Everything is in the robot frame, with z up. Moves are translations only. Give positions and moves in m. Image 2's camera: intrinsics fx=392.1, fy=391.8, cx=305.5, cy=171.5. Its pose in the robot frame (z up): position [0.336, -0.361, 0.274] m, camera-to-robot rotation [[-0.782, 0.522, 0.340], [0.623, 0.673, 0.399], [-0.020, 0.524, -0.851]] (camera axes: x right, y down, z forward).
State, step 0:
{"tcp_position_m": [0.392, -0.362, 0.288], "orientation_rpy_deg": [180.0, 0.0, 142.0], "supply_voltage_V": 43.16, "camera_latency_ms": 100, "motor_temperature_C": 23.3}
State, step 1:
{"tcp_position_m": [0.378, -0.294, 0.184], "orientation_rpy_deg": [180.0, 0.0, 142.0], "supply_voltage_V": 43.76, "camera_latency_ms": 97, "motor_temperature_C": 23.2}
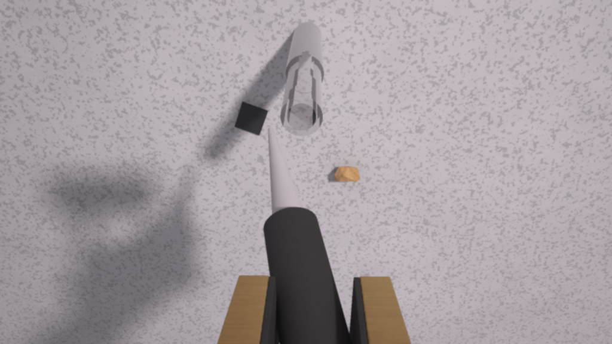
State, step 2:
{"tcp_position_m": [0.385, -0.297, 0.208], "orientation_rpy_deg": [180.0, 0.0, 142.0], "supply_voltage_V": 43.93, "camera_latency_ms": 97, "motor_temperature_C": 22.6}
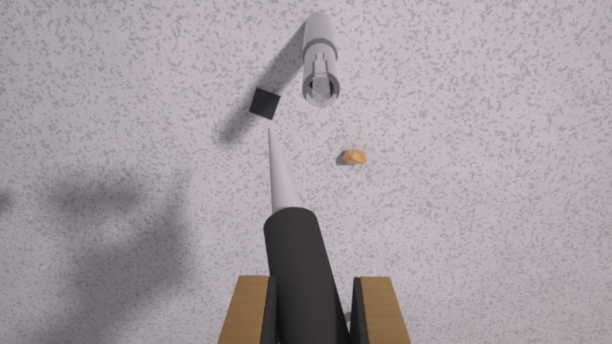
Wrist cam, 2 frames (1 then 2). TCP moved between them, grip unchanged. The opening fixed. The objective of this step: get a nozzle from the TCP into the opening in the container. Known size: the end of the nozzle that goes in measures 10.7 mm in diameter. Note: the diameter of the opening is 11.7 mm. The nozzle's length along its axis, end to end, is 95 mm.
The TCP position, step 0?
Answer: [0.392, -0.362, 0.288]

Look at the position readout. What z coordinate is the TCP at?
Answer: 0.208 m
